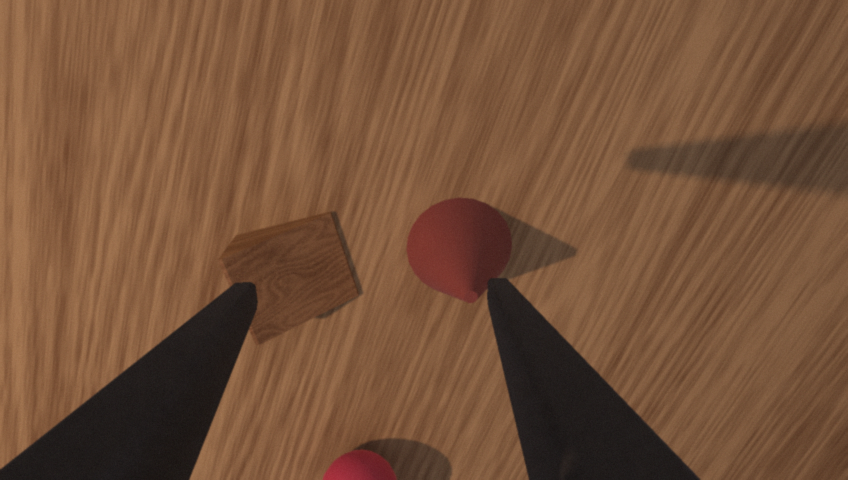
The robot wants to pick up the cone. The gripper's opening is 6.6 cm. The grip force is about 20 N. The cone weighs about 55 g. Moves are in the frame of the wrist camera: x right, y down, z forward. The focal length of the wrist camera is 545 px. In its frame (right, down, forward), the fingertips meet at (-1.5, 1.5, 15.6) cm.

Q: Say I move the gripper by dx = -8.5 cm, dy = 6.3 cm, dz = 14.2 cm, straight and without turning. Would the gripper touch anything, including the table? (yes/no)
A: no

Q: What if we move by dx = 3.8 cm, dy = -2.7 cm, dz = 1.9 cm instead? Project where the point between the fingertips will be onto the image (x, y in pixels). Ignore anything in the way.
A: (495, 200)

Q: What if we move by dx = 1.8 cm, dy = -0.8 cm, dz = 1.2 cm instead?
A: (433, 261)

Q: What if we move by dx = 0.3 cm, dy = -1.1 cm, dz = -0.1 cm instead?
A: (383, 253)

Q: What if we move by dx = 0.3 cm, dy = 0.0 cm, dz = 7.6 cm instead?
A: (395, 274)

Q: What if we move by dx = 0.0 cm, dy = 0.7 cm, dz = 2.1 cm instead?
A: (378, 306)

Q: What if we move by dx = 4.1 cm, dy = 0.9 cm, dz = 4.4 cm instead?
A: (495, 304)

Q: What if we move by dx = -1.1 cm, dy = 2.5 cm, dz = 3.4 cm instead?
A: (351, 352)

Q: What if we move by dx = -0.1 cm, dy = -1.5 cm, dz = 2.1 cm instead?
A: (375, 239)
